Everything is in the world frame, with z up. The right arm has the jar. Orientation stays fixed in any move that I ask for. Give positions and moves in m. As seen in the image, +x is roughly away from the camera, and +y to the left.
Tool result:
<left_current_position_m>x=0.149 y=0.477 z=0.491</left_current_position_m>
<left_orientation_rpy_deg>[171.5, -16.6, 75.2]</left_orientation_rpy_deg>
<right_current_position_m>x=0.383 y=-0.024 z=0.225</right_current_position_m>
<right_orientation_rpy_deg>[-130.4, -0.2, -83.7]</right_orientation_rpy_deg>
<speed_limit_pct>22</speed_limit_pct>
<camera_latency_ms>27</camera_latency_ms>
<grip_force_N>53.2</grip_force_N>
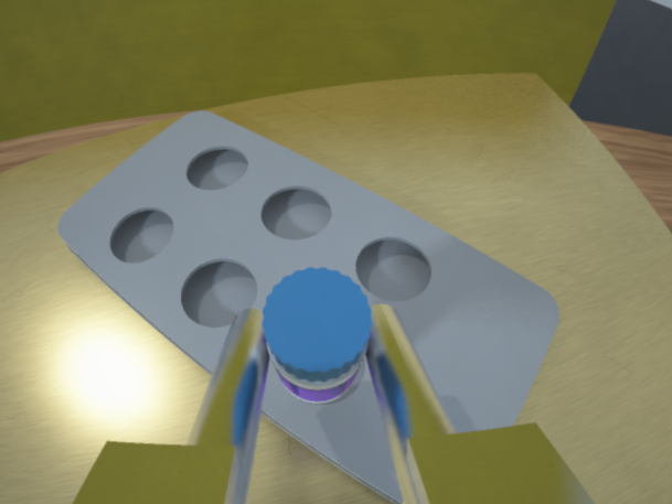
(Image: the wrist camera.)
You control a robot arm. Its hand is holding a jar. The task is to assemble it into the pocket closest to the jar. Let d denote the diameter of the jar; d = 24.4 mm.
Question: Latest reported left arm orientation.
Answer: [171.5, -16.6, 75.2]
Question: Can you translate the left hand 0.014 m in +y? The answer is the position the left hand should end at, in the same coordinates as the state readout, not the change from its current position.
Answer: x=0.149 y=0.491 z=0.491
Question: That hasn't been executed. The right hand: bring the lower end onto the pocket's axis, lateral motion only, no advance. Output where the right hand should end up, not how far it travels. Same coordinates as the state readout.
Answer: x=0.393 y=-0.025 z=0.225
